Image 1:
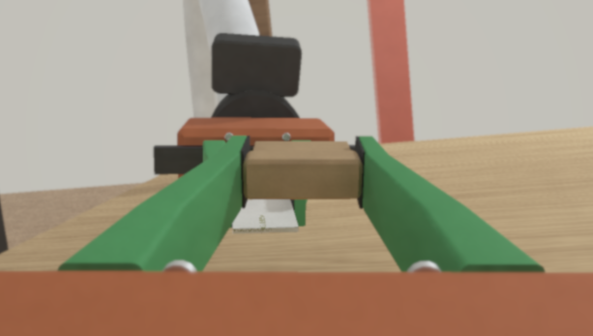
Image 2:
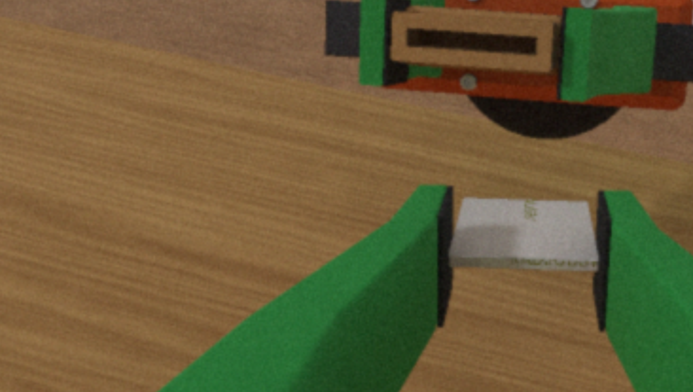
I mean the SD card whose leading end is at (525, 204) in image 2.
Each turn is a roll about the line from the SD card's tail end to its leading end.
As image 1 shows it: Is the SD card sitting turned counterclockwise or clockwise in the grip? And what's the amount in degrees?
0°
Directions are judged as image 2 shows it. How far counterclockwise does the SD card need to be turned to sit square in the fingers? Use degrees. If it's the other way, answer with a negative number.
0
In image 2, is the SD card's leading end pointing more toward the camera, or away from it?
away
